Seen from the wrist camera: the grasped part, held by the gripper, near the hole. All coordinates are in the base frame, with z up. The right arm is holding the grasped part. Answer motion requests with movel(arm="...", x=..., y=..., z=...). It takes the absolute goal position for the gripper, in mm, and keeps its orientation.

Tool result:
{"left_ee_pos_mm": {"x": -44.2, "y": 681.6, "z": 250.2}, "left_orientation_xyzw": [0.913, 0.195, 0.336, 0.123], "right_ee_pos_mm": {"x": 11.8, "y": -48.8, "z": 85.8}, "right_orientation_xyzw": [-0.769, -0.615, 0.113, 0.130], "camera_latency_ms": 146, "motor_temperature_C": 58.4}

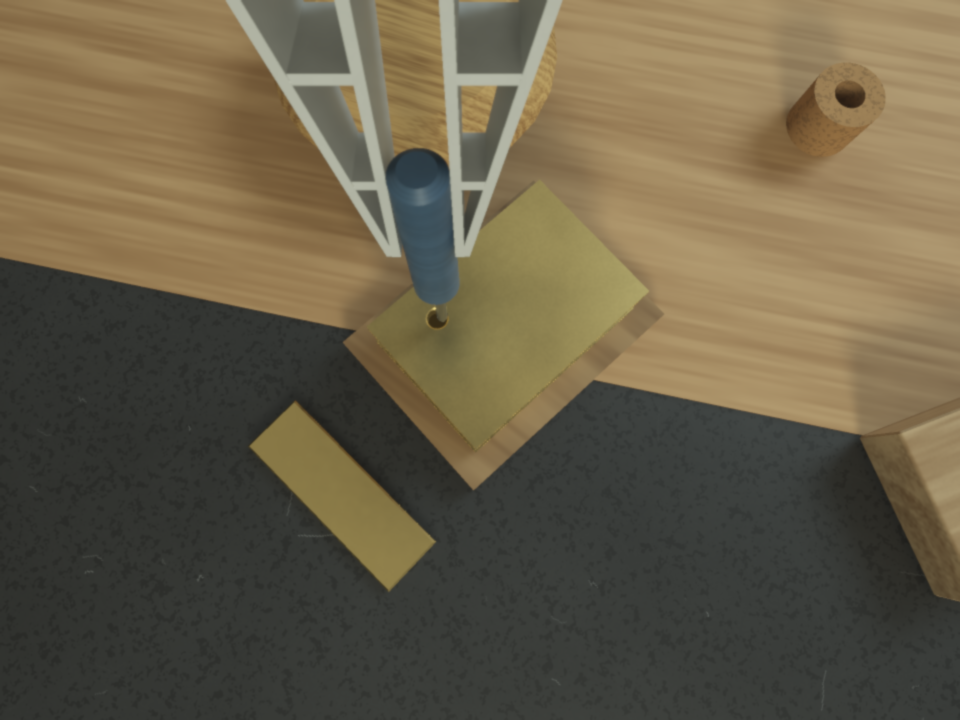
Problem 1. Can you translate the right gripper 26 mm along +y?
movel(arm="right", x=11.8, y=-22.8, z=85.8)
